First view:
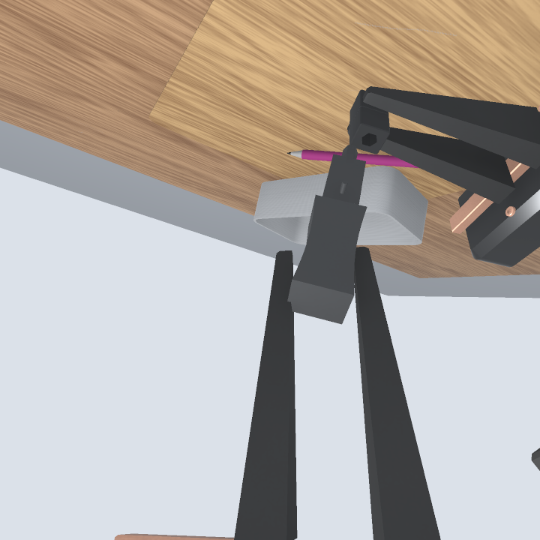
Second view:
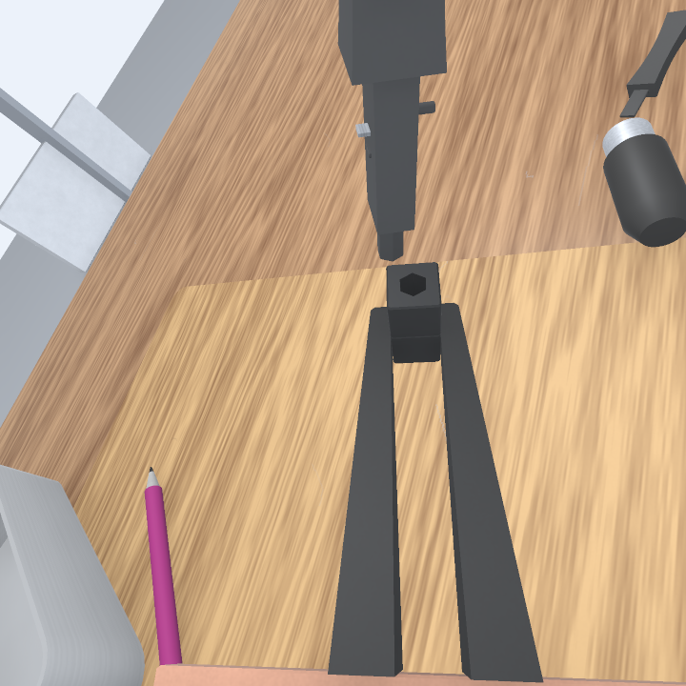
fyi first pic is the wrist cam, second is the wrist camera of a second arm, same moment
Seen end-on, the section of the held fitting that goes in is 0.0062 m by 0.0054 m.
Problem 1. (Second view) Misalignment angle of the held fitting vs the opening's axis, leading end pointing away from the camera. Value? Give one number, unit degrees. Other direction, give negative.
-8

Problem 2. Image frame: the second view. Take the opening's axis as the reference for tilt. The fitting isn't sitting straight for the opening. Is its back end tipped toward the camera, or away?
Away

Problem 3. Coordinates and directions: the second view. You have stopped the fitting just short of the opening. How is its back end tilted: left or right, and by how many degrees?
Right, 4°

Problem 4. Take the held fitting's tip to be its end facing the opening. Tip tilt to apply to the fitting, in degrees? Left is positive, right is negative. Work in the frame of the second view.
-4°

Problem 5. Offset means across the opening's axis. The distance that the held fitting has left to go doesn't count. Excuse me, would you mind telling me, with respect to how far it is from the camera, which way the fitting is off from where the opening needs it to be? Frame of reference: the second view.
Too far from the camera

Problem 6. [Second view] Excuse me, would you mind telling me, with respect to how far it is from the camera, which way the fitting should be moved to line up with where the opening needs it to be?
Nearer the camera

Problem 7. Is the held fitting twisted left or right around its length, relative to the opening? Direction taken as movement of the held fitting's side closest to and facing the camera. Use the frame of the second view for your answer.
right

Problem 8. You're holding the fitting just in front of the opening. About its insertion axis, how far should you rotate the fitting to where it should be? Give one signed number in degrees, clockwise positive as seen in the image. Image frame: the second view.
+10°

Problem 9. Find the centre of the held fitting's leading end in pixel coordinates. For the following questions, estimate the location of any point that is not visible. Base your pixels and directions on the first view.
(350, 150)

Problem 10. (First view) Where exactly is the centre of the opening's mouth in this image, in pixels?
(369, 139)

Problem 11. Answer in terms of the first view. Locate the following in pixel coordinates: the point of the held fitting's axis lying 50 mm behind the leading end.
(333, 231)

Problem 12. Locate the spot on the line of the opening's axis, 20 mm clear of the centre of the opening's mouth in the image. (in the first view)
(370, 172)

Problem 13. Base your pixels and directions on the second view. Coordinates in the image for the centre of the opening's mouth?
(412, 284)

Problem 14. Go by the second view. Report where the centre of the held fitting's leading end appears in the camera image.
(390, 253)

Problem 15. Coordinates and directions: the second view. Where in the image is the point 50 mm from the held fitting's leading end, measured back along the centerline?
(388, 7)

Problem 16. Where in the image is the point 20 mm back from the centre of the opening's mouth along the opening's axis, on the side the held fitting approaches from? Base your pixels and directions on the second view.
(409, 221)

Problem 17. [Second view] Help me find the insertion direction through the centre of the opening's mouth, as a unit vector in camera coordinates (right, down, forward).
[0.14, 0.53, 0.83]

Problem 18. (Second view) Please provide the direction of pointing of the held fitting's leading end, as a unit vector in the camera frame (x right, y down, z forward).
[0.07, 0.65, 0.75]

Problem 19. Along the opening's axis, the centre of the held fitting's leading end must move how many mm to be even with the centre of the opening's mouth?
4.1 mm

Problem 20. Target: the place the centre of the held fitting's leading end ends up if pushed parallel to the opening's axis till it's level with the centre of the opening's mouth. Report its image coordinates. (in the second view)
(391, 265)

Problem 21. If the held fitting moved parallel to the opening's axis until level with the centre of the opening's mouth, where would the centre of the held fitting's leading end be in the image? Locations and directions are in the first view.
(350, 144)

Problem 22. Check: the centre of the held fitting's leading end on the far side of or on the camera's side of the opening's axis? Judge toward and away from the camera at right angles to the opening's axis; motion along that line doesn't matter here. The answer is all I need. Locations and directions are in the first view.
far side
